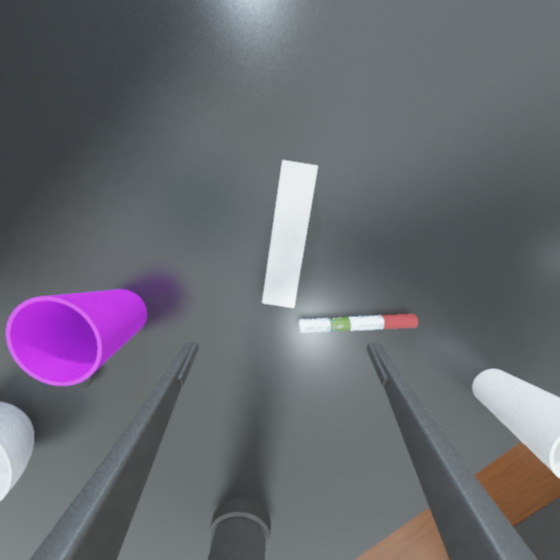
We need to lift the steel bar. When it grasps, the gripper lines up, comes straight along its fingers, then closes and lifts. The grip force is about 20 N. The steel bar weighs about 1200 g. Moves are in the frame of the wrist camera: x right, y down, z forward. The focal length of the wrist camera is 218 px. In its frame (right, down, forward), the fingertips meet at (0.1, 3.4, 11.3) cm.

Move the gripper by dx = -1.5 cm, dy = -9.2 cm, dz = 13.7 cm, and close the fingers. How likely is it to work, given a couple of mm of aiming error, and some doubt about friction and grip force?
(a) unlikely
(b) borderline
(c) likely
b

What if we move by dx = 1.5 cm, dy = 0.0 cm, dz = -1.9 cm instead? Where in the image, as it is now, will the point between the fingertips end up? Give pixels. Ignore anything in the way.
(317, 358)

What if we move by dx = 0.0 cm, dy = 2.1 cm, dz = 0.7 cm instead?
(282, 380)

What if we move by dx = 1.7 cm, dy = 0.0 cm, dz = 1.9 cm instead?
(310, 335)

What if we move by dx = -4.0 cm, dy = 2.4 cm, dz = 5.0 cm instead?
(227, 357)
